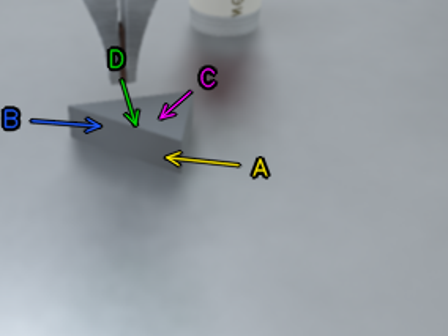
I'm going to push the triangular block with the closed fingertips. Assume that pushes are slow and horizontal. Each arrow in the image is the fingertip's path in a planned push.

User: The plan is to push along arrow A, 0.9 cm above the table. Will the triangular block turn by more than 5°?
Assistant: Yes.

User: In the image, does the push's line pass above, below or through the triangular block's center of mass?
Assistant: Below it

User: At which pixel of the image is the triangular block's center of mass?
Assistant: (147, 127)

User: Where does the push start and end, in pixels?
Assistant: From (238, 165) to (167, 157)
